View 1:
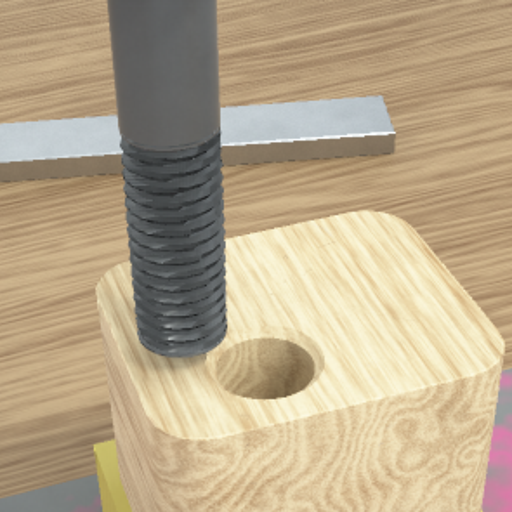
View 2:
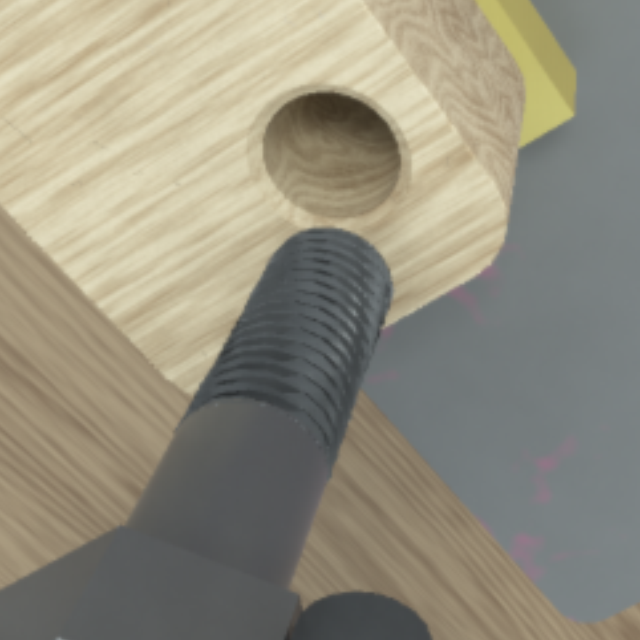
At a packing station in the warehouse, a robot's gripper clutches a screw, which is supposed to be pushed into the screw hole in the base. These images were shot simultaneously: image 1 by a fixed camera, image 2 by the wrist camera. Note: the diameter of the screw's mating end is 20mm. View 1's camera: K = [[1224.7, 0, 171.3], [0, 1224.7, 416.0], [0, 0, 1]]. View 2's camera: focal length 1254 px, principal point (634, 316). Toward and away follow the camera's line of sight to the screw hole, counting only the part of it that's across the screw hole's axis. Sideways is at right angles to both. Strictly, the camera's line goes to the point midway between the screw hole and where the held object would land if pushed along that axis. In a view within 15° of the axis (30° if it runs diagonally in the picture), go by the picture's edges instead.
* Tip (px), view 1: (182, 332)
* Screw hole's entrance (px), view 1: (265, 360)
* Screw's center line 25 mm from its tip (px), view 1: (176, 232)
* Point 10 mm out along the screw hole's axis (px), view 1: (264, 323)
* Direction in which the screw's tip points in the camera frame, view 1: [0.06, 0.77, 0.64]
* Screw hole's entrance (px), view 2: (329, 162)
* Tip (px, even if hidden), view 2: (332, 279)
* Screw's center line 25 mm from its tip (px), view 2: (294, 363)
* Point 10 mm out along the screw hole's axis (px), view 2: (316, 188)
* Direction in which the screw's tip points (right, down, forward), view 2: [0.00, -0.50, 0.87]
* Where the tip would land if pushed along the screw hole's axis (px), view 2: (337, 267)
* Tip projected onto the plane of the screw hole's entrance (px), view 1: (183, 348)
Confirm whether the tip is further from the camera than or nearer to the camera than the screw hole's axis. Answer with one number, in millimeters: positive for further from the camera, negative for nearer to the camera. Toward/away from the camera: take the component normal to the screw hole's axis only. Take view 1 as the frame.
+6
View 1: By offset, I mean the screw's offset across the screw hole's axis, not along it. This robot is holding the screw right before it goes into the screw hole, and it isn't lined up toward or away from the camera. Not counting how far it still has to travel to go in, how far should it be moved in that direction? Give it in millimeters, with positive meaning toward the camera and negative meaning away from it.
+6 mm
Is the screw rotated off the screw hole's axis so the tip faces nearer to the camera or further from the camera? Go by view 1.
Nearer
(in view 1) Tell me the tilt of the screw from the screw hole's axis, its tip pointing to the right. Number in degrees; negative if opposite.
0
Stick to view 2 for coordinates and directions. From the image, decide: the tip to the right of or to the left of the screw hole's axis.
Right
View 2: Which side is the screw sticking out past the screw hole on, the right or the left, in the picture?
right
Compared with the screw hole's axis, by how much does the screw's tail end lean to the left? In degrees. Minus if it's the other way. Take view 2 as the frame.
+1
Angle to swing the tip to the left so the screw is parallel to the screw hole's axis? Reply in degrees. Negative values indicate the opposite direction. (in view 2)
+1
